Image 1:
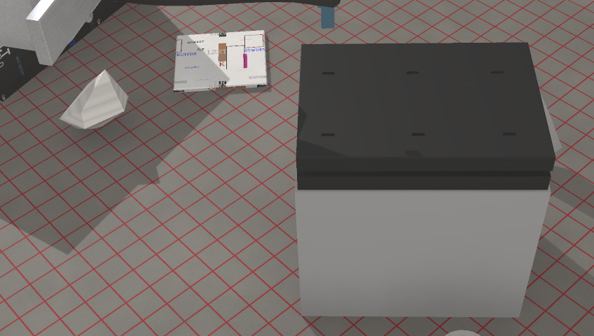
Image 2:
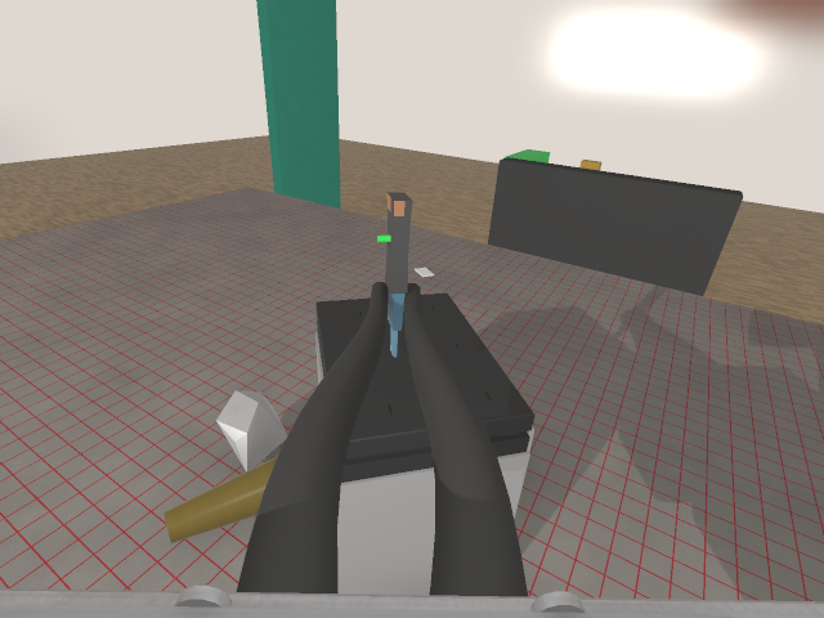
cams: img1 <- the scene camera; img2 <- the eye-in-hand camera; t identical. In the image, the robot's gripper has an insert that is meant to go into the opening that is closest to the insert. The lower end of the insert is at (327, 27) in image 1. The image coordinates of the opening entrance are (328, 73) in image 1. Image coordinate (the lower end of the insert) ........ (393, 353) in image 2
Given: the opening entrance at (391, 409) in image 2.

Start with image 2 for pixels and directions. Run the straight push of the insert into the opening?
Yes. It's lined up and straight, so push it straight in.
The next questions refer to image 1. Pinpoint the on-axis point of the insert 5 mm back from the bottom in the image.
(327, 17)
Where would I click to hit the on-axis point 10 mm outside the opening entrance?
(328, 54)
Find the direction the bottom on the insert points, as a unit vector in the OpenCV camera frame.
[0.03, 0.69, 0.72]
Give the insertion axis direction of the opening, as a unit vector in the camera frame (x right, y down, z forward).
[0.04, 0.69, 0.72]
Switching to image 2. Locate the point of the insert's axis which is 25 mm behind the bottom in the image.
(396, 283)
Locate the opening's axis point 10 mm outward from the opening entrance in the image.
(392, 386)
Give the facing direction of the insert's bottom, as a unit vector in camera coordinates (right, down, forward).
[-0.05, 0.88, 0.47]
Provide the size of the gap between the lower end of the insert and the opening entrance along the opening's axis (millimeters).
24
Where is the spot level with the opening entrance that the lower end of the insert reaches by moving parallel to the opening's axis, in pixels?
(391, 409)
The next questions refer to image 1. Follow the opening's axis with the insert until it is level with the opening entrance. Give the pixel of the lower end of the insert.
(328, 73)
